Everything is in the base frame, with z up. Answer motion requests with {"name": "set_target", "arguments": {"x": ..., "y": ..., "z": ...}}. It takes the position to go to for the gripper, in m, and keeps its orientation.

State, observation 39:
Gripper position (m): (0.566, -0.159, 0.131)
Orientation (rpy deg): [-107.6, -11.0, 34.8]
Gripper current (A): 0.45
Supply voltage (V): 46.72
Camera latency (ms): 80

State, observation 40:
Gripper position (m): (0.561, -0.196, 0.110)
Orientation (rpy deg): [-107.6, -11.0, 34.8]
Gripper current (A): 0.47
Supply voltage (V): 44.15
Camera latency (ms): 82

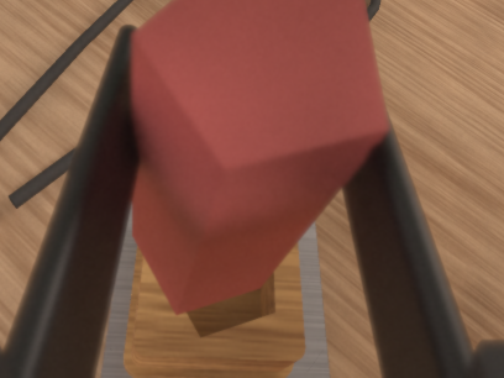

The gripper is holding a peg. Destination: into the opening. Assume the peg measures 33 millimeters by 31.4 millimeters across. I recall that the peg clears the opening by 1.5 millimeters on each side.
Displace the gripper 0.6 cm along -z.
{"name": "set_target", "arguments": {"x": 0.561, "y": -0.196, "z": 0.104}}
